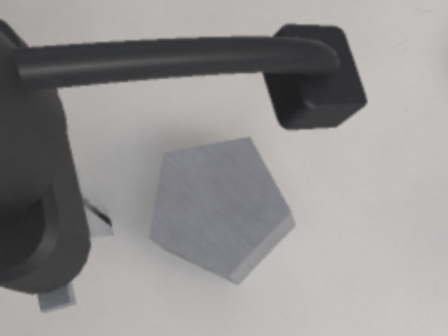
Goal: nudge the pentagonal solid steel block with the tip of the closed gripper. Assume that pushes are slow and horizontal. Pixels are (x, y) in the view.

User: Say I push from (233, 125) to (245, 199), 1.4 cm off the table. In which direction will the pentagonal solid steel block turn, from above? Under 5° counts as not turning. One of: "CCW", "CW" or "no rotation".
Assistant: CW
